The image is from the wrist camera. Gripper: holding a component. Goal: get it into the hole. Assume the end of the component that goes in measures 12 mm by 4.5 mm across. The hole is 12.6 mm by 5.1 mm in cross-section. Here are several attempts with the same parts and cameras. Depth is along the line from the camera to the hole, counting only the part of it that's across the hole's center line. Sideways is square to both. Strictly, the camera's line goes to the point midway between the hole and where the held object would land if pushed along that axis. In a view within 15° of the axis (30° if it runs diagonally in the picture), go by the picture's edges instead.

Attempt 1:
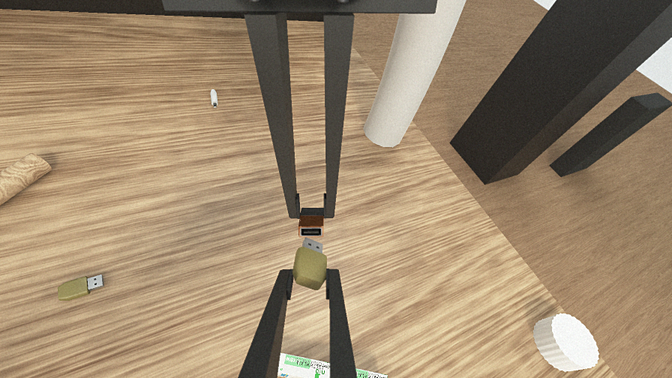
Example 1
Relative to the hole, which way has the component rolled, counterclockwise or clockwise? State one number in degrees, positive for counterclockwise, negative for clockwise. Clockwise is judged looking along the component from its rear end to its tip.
-25
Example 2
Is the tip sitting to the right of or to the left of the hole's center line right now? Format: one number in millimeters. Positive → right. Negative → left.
1.7
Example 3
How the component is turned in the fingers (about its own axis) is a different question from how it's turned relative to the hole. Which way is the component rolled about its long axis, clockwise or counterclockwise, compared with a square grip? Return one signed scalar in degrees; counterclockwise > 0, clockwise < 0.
-25
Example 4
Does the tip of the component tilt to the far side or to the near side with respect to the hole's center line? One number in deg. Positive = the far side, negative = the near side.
-1
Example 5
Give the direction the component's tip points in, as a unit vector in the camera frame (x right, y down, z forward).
[0.00, -0.45, 0.89]

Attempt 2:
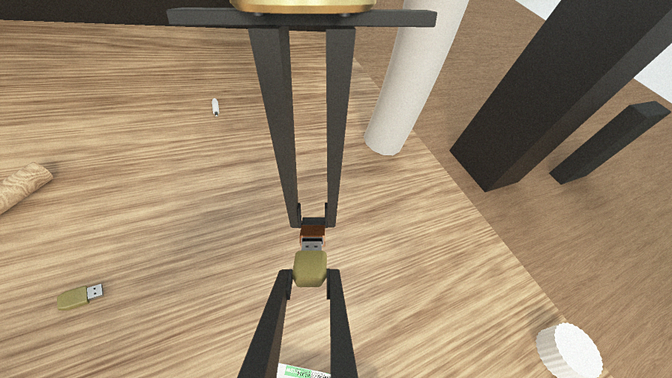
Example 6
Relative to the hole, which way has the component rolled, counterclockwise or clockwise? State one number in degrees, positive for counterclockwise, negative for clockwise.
0
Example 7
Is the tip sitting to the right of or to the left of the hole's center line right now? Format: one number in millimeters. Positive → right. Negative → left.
0.0
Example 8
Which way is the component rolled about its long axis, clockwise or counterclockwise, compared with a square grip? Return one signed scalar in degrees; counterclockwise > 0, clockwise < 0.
0
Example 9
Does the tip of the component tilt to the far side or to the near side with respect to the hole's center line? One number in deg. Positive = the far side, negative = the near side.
0
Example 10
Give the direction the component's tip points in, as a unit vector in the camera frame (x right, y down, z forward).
[-0.02, -0.41, 0.91]

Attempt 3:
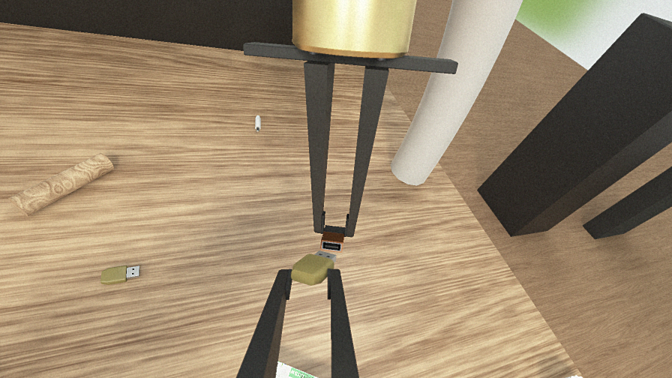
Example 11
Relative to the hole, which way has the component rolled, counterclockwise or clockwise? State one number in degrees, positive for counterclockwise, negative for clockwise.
1
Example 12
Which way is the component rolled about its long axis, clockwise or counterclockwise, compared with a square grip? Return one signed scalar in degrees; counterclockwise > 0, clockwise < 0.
-7
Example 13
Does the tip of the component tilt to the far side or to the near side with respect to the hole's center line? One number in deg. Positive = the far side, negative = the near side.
8
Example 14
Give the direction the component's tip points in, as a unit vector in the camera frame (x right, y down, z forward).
[0.35, -0.12, 0.93]

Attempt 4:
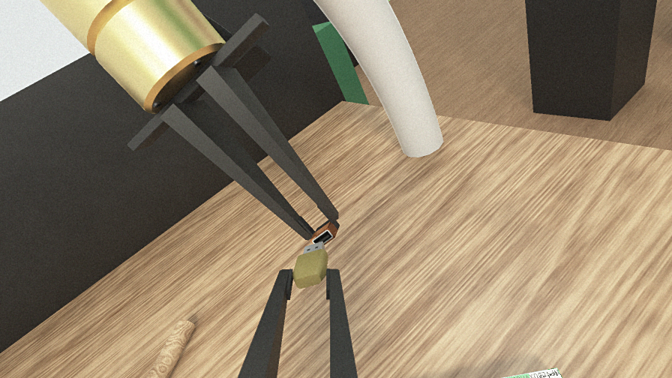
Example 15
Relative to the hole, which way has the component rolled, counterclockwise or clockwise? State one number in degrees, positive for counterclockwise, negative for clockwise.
-19
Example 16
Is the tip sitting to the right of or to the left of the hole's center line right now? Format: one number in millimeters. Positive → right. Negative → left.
-2.0
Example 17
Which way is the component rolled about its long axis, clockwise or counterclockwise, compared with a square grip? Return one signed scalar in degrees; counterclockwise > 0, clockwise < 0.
20
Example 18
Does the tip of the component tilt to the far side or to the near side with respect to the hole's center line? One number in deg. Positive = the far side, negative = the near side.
-5
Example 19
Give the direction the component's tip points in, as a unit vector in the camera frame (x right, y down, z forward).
[0.04, -0.35, 0.94]

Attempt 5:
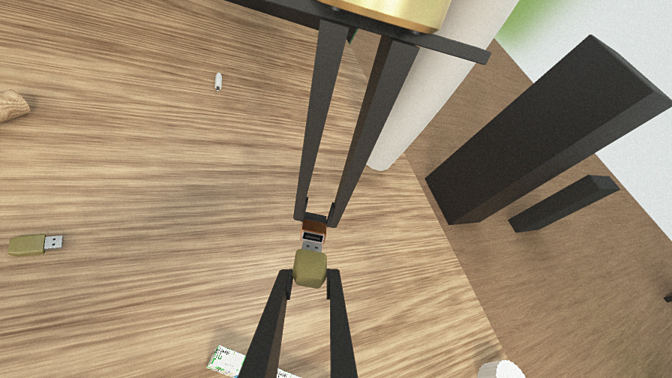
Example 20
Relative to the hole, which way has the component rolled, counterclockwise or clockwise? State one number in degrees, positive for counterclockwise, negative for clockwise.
1
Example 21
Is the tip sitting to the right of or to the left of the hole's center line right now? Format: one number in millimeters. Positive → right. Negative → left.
-0.2
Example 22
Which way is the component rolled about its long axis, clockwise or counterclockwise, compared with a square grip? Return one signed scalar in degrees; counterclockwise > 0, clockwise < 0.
-13
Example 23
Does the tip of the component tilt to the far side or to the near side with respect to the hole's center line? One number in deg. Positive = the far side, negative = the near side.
0
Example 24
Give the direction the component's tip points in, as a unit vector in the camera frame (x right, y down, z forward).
[-0.03, -0.40, 0.92]

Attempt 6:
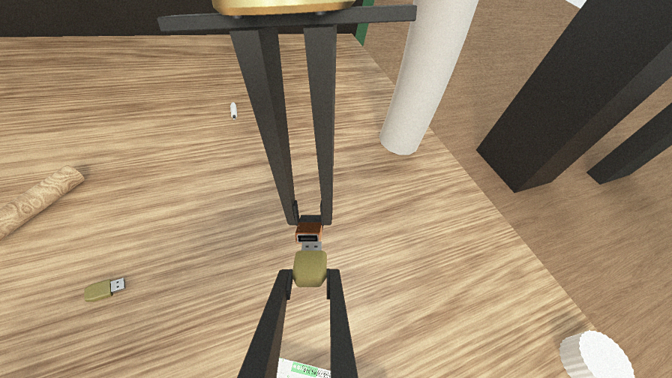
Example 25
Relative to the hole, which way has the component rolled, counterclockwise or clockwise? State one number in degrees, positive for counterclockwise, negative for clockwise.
-2
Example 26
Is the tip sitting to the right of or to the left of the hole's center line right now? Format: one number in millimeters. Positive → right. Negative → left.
3.5
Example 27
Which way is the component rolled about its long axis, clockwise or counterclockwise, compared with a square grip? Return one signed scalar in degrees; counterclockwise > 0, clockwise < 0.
0
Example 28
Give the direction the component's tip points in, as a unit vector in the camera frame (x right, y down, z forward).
[-0.02, -0.41, 0.91]

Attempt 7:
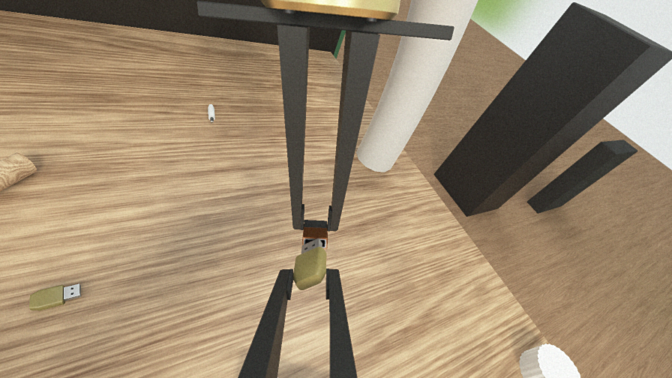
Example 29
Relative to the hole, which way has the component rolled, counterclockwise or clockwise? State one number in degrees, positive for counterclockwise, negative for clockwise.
31
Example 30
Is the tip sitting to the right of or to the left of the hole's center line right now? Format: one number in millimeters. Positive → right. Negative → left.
-1.8
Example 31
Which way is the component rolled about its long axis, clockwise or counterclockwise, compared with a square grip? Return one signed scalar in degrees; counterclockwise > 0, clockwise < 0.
27
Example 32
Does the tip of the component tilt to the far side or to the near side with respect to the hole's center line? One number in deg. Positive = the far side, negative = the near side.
-3
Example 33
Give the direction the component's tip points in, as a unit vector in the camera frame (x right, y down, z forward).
[-0.02, -0.41, 0.91]

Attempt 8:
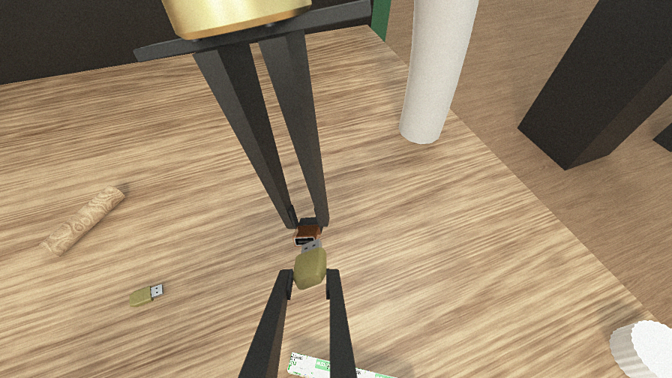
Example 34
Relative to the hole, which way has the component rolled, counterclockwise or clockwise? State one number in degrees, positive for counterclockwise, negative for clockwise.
15
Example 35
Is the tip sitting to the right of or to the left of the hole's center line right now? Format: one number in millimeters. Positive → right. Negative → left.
5.1
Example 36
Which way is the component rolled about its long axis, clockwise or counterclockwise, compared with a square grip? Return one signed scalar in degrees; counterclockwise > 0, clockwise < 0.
24
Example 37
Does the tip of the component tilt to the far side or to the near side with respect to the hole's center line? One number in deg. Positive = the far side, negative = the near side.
4
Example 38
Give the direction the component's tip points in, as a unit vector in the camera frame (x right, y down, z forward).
[-0.02, -0.41, 0.91]
